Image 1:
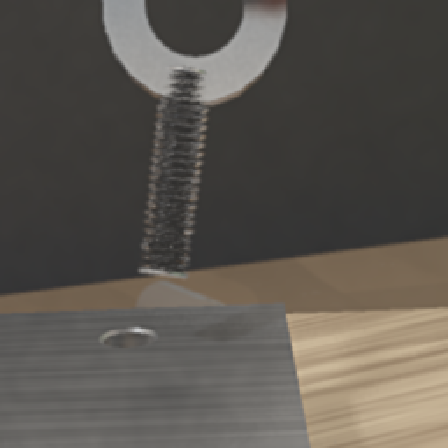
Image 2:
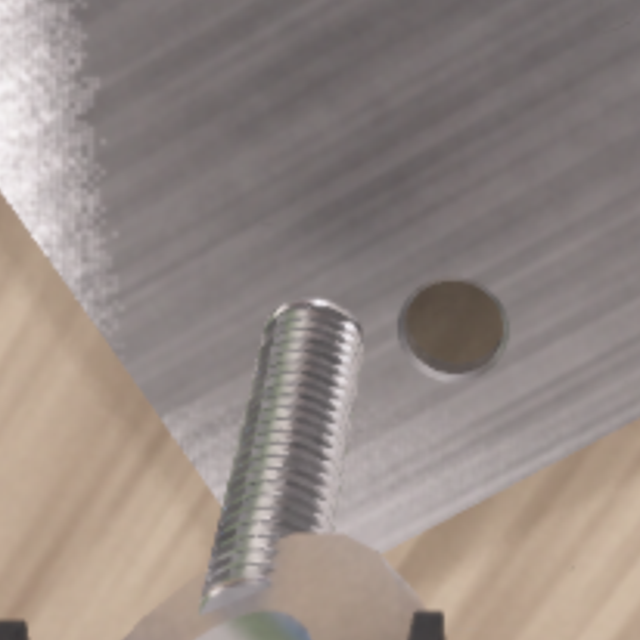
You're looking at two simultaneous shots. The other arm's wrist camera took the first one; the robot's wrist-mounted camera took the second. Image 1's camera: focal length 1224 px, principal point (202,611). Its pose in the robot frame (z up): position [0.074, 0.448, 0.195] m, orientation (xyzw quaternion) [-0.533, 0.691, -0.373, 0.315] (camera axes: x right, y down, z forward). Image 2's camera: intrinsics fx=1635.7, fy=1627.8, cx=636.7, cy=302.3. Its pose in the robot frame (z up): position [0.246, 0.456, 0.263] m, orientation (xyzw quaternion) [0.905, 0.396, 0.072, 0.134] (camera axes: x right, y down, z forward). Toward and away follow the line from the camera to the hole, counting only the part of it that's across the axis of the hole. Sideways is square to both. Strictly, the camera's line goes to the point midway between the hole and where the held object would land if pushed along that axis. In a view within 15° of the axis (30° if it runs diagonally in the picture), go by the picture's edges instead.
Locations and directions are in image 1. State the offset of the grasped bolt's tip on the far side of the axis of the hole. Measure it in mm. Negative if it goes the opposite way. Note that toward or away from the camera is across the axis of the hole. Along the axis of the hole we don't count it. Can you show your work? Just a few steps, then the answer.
Image 1: tip at (163,275), hole at (128,337)
Image 2: tip at (314,334), hole at (453,329)
Let g be the gap along the axis, d the offset away from image 1's camera, and s the offset to the right in image 1
s ≈ 6.2 mm
In image 1 it looks 9.2 mm out along the axis: 0.95 g + 0.32 d - 0.01 s = 9.2
In image 2 it looks -10.5 mm across the axis (right is positive): 0.74 d - 0.67 s = -10.5
Solving: g = 12.6 mm, d = -8.6 mm
Final answer: -8.6
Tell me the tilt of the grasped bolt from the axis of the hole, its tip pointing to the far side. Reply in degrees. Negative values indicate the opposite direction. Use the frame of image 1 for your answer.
-18
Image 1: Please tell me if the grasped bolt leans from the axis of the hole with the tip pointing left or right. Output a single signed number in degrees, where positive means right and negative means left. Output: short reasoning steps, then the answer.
Tip at (163,275)
30 mm back along its center line: (187,70)
If it were straight, that would be at (151,67)
The difference has a component of 36.9 px right
At about 6.79 px/mm, that's 36.9 / 6.79 = 5.4 mm
Its back end leans asin(5.4 / 30) = 10° that way, so its tip points left
Final answer: -10
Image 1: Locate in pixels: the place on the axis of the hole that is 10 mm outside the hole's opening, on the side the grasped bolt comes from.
(124,278)
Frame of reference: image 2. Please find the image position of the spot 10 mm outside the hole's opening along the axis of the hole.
(443,368)
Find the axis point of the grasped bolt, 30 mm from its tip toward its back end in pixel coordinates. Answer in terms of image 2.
(257,623)
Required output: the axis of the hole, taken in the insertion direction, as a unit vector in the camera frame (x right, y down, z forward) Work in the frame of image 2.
[-0.02, -0.30, 0.95]
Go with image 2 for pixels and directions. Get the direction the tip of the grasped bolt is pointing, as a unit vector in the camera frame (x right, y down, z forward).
[-0.03, -0.61, 0.79]
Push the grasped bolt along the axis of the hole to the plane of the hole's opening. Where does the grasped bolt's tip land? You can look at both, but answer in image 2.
(338,288)
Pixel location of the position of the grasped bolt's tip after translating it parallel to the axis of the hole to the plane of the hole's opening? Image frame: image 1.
(167,352)
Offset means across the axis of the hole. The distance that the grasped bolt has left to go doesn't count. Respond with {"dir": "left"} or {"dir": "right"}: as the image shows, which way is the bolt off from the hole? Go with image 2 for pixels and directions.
{"dir": "left"}
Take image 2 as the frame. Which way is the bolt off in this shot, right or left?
It's off to the left.
